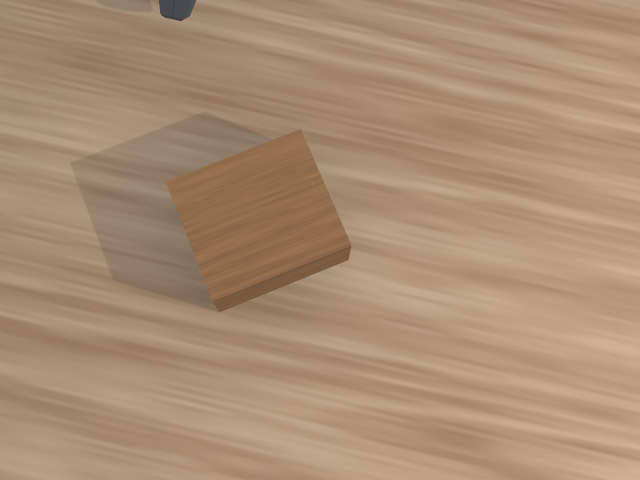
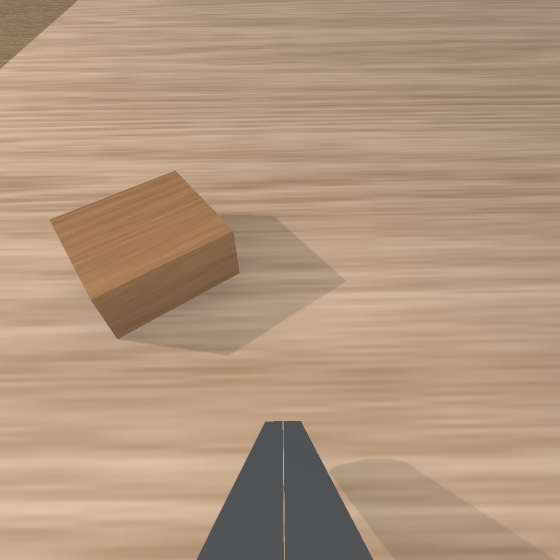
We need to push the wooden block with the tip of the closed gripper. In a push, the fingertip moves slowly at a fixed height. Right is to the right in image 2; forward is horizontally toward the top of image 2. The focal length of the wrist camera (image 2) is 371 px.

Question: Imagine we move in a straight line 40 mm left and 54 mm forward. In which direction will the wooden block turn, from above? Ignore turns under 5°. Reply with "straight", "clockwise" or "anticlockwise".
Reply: straight

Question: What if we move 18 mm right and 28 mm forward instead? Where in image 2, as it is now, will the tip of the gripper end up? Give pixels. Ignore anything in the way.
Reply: [343, 334]
